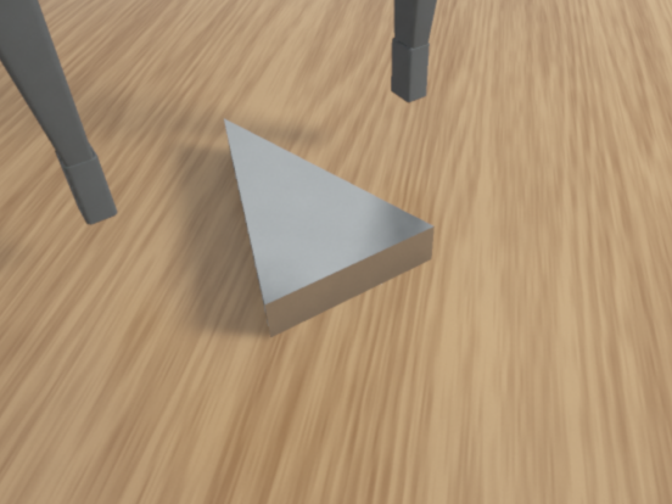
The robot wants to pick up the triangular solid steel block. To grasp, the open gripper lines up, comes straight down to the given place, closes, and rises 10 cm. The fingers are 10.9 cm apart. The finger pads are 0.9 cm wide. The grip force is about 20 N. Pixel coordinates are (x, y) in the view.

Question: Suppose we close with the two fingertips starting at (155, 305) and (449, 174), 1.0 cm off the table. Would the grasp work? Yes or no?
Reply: Yes
